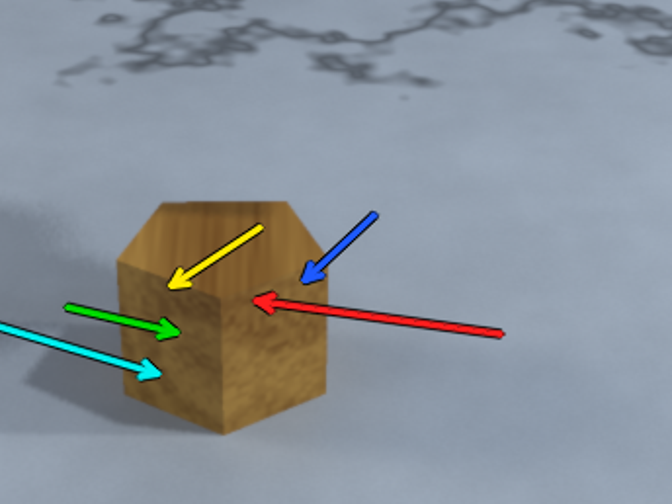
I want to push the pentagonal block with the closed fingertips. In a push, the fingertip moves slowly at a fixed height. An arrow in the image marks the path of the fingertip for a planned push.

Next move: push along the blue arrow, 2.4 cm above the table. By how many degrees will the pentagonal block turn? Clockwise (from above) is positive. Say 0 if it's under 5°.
24
